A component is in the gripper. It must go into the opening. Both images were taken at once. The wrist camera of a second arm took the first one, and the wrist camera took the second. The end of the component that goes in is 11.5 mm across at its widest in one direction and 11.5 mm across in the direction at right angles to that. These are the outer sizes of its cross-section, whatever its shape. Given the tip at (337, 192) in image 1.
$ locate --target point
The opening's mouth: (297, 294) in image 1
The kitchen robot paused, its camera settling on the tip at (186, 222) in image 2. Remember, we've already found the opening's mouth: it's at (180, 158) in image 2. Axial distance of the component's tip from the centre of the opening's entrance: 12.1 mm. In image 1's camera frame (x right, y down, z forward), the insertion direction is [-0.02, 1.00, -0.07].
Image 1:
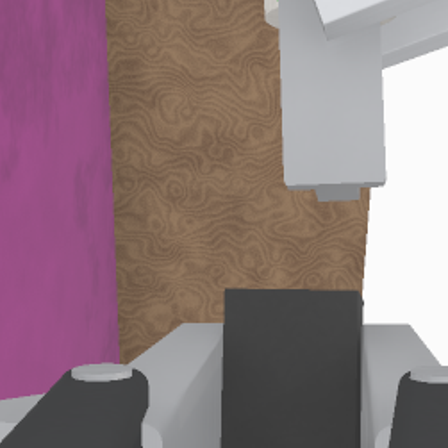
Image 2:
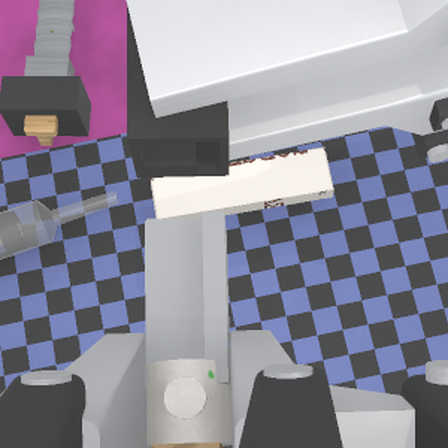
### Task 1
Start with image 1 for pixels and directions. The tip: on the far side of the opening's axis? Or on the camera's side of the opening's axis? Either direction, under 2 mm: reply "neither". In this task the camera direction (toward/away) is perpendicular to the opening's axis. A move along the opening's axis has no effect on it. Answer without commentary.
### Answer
neither
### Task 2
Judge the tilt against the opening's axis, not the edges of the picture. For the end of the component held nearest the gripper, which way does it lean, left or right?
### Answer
left
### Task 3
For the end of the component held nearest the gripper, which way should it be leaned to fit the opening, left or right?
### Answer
right
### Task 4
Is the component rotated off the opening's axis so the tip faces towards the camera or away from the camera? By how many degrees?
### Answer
1 degree towards
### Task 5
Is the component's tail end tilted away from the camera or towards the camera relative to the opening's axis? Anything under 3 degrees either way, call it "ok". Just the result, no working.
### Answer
ok
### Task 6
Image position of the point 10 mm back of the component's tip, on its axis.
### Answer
(334, 109)
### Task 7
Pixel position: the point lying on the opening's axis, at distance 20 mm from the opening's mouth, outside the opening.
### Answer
(301, 127)
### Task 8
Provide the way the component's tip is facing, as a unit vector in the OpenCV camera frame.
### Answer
[0.04, 1.00, -0.08]
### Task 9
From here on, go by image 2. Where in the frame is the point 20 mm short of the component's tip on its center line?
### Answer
(188, 358)
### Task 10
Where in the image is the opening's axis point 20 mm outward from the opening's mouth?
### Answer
(183, 282)
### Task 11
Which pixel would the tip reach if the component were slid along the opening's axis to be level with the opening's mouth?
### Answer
(184, 146)
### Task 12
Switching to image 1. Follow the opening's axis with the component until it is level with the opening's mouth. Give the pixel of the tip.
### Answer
(334, 294)
